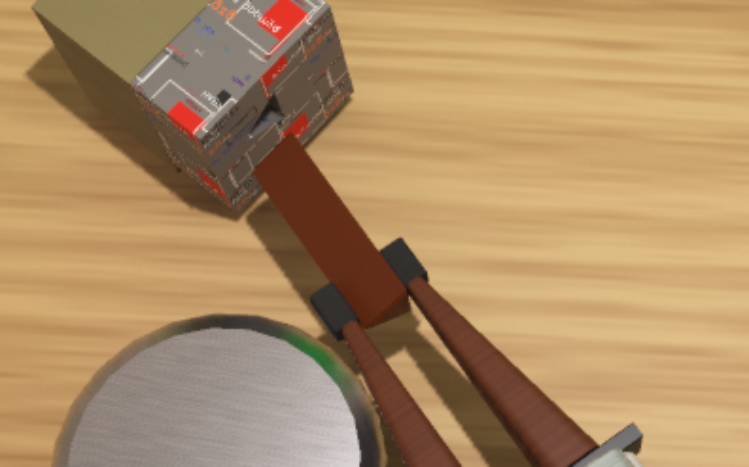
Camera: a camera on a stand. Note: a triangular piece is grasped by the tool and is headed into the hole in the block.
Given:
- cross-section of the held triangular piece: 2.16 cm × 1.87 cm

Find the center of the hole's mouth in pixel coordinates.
(267,117)

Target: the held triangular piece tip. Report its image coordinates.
(279,151)

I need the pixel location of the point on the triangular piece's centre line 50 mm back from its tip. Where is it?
(357,259)

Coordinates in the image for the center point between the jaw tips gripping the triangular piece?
(356,271)

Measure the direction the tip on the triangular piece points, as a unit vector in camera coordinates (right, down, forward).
[-0.59, -0.76, 0.26]

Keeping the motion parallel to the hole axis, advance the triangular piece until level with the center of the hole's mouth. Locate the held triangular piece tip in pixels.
(250,128)

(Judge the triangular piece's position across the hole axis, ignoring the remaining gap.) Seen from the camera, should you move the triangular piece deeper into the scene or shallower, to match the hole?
Deeper

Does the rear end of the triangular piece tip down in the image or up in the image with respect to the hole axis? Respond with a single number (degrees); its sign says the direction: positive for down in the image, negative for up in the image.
15

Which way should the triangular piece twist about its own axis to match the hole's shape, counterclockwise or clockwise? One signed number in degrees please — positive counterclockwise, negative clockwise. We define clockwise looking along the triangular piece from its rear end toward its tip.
0

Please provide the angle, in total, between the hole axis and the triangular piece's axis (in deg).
15 degrees
